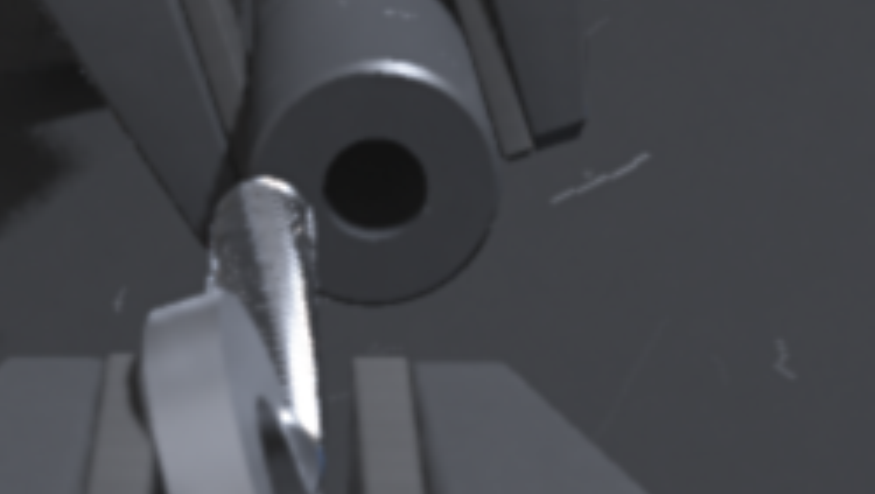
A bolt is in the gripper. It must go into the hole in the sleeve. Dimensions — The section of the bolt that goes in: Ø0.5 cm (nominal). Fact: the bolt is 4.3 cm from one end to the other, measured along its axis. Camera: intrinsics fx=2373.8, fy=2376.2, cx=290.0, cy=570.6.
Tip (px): [262, 226]
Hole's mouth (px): [375, 189]
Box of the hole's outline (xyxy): [322, 137, 427, 239]
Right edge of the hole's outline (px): [427, 185]
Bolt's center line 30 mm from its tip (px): [260, 488]
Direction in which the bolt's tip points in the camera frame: [-0.01, -0.45, 0.89]
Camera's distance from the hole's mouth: 12.7 cm

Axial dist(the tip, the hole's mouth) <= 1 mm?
No
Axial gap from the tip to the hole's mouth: 10.6 mm
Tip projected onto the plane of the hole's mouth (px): [262, 160]
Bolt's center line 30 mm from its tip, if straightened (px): [260, 488]

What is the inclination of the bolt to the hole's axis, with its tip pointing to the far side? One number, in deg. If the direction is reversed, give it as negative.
0.0

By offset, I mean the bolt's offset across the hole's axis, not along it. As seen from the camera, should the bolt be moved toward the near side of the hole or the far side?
far

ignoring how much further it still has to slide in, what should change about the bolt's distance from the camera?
make it farther

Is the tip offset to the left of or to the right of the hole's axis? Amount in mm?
Left, 5.8 mm
